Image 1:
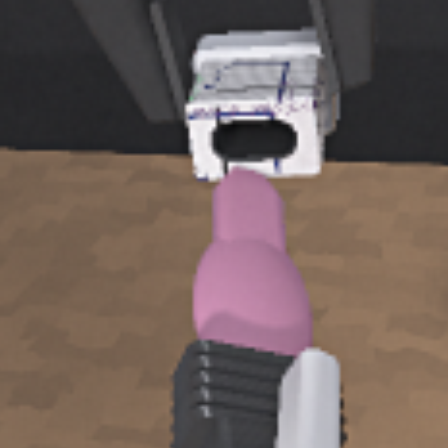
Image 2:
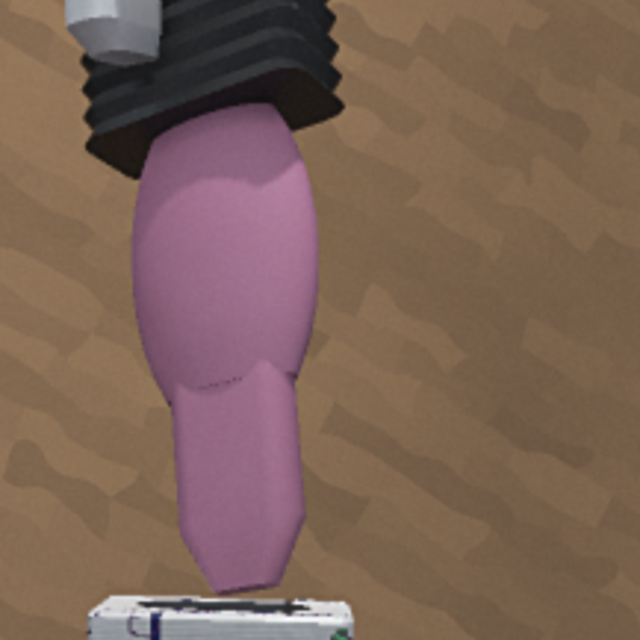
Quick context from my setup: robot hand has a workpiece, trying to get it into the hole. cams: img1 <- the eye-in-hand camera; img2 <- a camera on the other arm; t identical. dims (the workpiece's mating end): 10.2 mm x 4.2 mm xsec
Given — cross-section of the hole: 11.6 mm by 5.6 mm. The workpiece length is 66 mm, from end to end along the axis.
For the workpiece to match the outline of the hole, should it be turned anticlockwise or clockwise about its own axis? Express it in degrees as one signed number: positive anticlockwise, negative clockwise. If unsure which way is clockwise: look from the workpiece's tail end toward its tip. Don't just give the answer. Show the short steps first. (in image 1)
Across its tip, its midline runs from (229, 170) to (264, 179)
Matched to the hole, that would run from (228, 177) to (265, 173)
So it's rolled about 27° clockwise
Final answer: 27
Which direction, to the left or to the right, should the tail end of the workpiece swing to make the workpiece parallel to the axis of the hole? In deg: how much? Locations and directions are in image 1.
left, 10°
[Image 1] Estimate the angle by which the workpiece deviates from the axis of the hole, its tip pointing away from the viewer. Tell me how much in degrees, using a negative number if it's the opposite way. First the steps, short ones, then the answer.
Tip at (246, 175)
30 mm back along its center line: (254, 331)
If it were straight, that would be at (221, 283)
The difference has a component of 45.3 px away from the viewer
At about 6.67 px/mm, that's 45.3 / 6.67 = 6.8 mm
Its tail end leans asin(6.8 / 30) = 13° that way, so its tip points toward the viewer
Final answer: -13
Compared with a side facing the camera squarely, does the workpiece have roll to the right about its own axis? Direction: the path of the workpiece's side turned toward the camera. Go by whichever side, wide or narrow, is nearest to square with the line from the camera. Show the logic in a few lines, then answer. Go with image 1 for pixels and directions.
Across its tip, its midline runs from (229, 170) to (264, 179)
Square to the camera, that would run from (228, 175) to (265, 174)
So it's rolled about 22° to the right
Final answer: yes
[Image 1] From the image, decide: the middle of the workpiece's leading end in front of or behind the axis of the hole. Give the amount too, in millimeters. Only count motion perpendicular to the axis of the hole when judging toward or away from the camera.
behind, 5.2 mm
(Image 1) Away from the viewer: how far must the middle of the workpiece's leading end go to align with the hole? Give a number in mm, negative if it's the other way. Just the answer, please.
-5.2
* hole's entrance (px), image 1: (253, 140)
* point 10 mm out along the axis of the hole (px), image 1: (246, 172)
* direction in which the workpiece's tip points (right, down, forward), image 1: [-0.13, -0.69, 0.72]
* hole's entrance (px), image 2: (223, 605)
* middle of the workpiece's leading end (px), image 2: (246, 589)
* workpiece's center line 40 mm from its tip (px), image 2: (210, 99)
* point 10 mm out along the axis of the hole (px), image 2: (225, 466)
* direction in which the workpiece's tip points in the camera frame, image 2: [0.05, 0.98, -0.21]
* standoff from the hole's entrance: 0.8 mm
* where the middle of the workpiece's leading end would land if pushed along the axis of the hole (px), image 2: (246, 600)
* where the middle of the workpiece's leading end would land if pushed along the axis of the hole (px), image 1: (247, 172)
